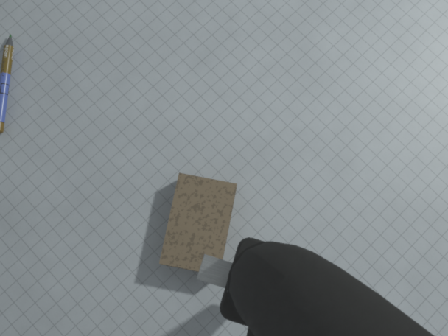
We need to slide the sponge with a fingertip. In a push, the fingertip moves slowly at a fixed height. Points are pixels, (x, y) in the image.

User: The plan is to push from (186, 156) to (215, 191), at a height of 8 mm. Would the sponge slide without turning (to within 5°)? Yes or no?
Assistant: No
